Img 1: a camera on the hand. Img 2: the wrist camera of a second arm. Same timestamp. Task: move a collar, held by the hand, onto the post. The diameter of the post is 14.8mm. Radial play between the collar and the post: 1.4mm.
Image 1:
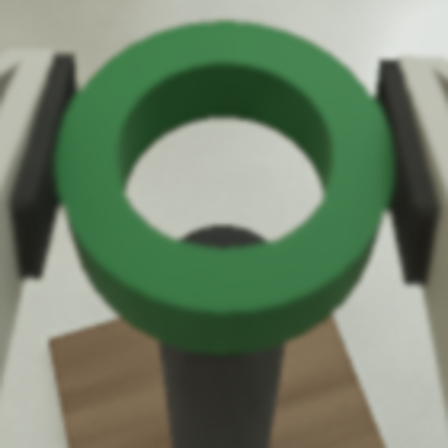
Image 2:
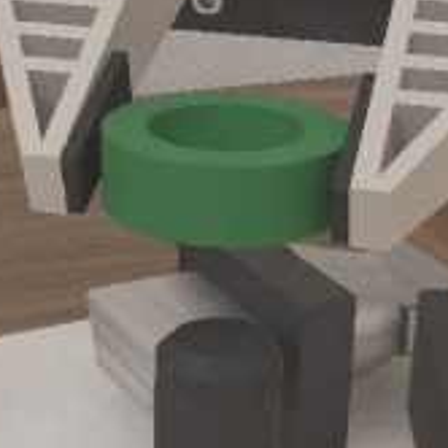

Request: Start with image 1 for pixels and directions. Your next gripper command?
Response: It's lined up and straight, so push it straight on.
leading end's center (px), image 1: x=224, y=202
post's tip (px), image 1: x=223, y=280
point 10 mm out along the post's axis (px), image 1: x=223, y=235
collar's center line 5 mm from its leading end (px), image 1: x=224, y=174
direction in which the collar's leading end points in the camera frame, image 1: [-0.01, 0.63, 0.78]
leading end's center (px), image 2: x=223, y=203
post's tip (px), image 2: x=219, y=336
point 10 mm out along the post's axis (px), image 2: x=221, y=256
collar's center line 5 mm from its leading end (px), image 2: x=224, y=161
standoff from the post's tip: 16.5 mm
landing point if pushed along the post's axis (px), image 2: x=219, y=336
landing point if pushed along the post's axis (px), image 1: x=223, y=280
